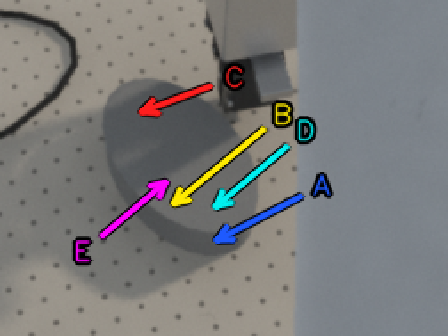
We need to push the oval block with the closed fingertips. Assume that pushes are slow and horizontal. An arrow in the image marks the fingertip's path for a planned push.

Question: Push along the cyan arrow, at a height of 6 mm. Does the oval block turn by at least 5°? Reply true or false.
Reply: true
